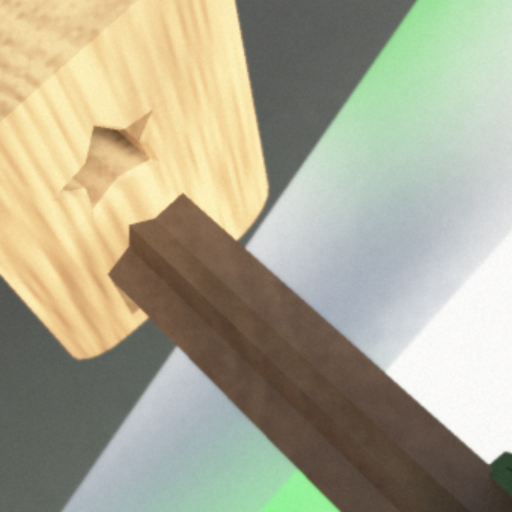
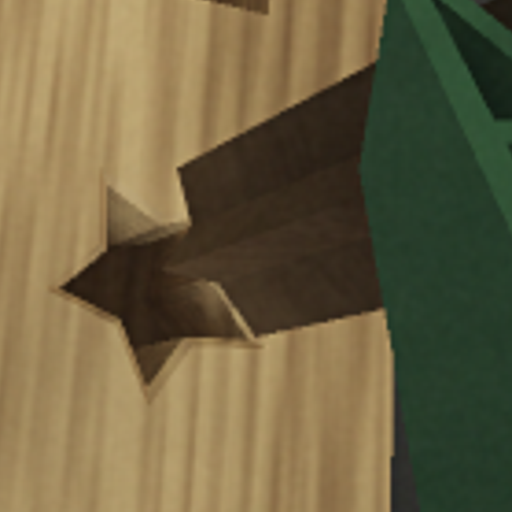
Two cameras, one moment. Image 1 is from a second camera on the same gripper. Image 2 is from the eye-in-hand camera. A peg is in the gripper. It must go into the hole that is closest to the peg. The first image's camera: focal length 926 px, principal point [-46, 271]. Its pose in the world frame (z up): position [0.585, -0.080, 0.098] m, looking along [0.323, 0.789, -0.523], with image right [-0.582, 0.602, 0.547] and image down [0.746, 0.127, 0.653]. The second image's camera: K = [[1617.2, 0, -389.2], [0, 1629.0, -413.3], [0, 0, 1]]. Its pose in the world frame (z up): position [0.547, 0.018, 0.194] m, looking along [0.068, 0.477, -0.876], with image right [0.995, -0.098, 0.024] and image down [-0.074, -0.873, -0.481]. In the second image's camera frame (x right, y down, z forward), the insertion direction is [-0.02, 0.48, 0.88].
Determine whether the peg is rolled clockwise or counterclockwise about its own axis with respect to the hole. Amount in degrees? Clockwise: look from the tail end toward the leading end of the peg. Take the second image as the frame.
Counterclockwise, 14°
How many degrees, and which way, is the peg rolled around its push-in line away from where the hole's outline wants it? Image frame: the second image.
14° counterclockwise.
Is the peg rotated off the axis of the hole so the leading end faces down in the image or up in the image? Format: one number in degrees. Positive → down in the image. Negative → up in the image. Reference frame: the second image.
0
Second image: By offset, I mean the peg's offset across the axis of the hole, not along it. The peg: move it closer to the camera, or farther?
Closer
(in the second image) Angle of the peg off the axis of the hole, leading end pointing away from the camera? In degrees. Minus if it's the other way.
0
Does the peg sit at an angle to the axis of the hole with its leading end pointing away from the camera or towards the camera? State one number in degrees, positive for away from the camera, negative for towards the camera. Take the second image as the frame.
0
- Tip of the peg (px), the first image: [150, 238]
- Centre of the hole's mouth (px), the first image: [113, 163]
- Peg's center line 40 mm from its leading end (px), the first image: [395, 470]
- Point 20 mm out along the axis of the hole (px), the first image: [216, 259]
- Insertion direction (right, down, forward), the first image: [-0.55, -0.65, 0.52]
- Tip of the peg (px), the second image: [238, 241]
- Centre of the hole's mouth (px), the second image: [158, 280]
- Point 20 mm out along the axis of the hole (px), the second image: [237, 253]
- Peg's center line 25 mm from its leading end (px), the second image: [360, 196]
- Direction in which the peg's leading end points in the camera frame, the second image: [-0.02, 0.48, 0.88]
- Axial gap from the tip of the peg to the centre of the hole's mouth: 10.6 mm
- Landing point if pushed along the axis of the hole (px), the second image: [197, 256]
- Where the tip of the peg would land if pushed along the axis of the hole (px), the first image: [99, 189]
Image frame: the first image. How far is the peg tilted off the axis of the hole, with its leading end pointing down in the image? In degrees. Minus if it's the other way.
0
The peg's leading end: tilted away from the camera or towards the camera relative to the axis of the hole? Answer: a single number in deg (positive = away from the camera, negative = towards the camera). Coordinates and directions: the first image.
0
